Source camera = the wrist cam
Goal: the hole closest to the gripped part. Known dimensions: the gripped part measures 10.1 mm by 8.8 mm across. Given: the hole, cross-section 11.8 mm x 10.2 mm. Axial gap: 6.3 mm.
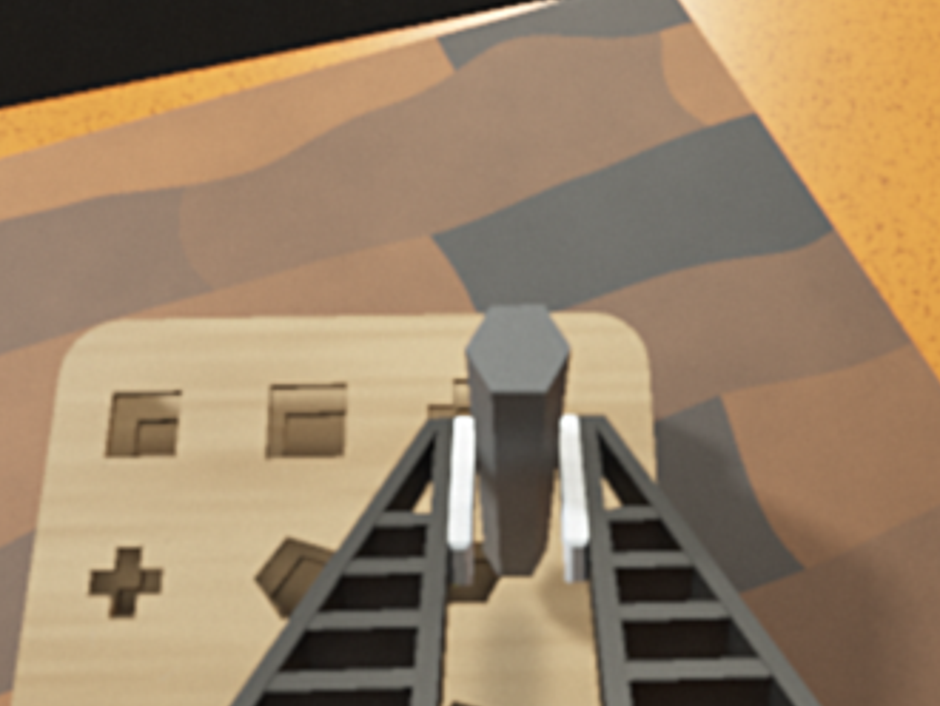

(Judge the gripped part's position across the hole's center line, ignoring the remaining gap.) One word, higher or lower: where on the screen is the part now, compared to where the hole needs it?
higher
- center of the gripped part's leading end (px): (515, 549)
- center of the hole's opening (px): (468, 572)
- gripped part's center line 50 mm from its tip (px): (517, 452)
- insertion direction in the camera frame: [-0.04, 0.40, 0.92]
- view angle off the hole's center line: 12.4°
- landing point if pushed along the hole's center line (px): (516, 558)
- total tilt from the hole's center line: 0.5°
